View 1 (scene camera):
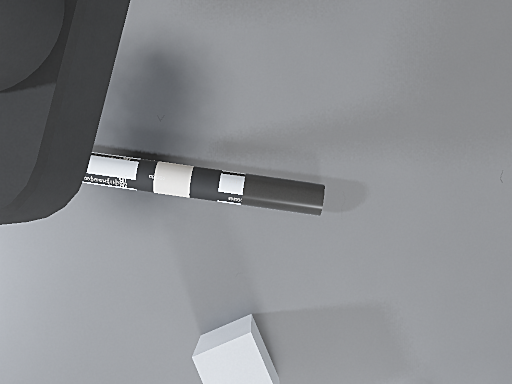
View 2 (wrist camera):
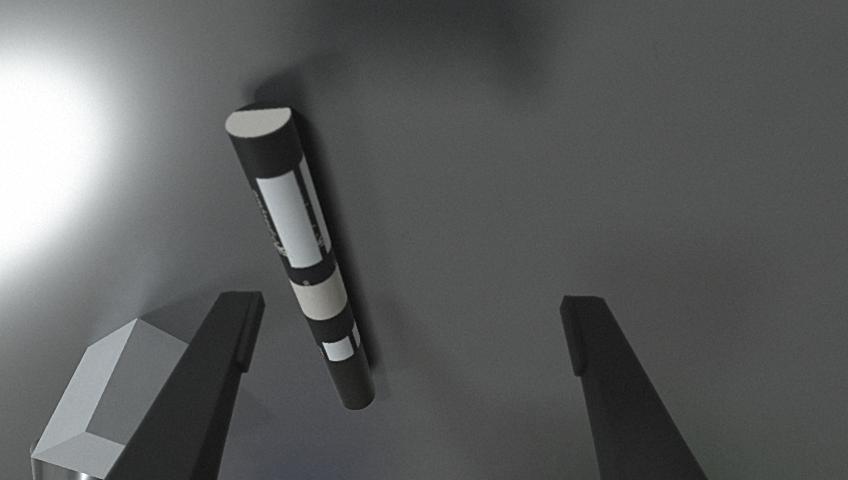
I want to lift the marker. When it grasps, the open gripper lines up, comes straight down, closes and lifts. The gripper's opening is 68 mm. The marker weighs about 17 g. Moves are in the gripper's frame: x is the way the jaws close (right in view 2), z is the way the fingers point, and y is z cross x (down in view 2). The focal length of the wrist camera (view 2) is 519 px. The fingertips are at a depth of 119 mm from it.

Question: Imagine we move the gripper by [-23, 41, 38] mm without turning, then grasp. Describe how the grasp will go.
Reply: It's held firmly, and lifts cleanly.

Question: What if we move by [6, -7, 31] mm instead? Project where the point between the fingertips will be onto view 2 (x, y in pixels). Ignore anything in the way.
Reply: [438, 186]

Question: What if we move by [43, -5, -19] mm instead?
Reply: [632, 364]

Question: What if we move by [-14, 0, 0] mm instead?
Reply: [352, 298]

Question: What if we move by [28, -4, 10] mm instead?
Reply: [532, 258]

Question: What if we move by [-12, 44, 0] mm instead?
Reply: [370, 392]

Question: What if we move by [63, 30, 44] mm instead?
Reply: [604, 250]

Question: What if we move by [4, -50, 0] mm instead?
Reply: [439, 107]
